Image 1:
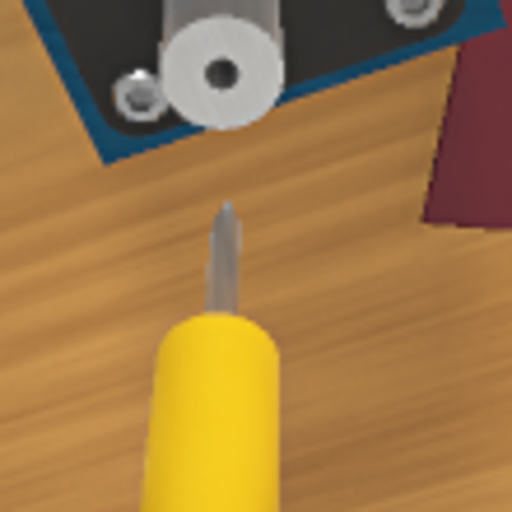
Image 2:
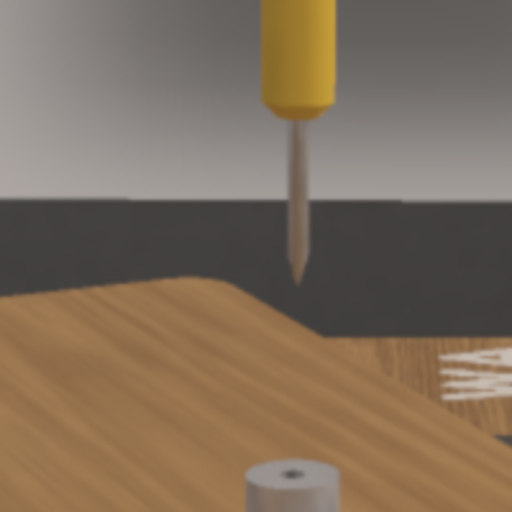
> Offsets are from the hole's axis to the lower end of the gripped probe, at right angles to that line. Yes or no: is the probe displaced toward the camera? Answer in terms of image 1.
Yes
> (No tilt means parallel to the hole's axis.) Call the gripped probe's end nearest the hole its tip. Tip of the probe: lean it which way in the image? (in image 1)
Left
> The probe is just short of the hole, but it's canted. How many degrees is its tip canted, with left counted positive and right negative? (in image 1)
-2°
